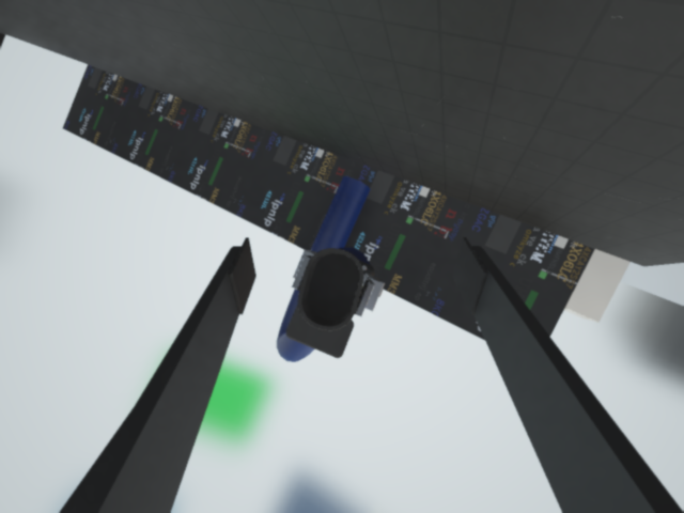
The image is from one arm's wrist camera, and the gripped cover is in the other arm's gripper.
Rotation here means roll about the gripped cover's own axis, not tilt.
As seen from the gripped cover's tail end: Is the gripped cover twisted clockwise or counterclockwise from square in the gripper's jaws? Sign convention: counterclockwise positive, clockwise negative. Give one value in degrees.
-8
